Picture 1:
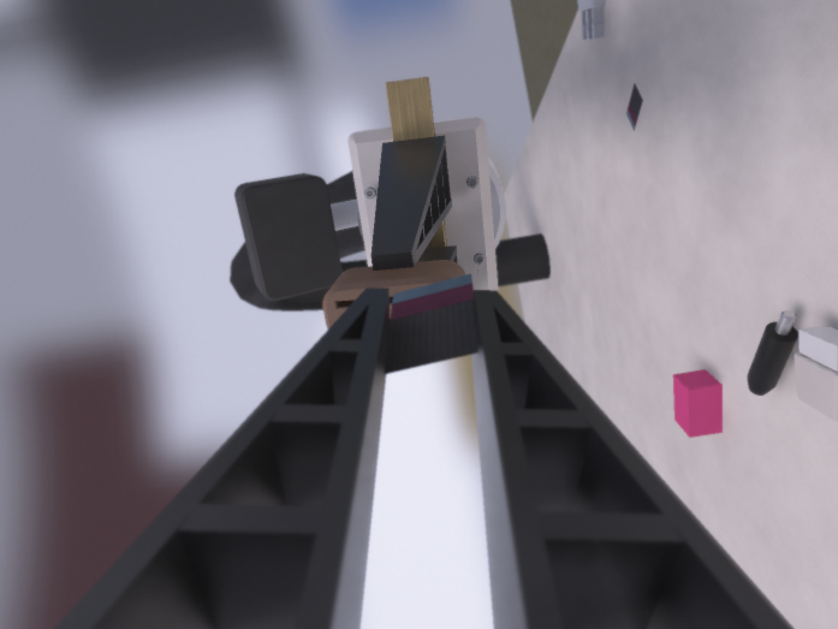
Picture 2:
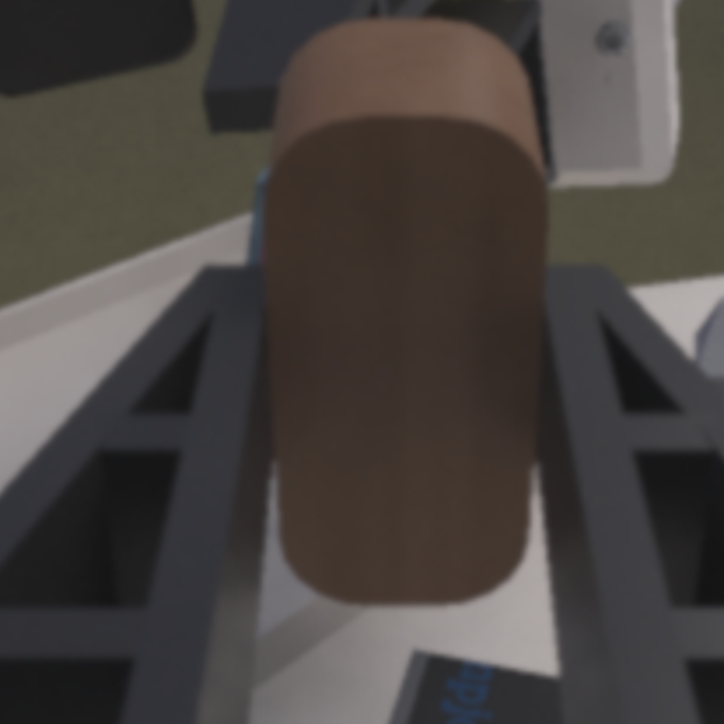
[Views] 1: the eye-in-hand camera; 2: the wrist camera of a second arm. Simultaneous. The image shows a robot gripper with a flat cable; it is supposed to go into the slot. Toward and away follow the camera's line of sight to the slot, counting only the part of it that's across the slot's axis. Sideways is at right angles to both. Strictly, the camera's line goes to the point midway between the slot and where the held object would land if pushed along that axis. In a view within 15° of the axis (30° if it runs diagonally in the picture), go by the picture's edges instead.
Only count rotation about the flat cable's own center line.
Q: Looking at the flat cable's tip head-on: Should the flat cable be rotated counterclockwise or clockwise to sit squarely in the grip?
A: Counterclockwise
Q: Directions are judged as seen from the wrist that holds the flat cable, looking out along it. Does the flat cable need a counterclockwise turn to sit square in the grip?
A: No
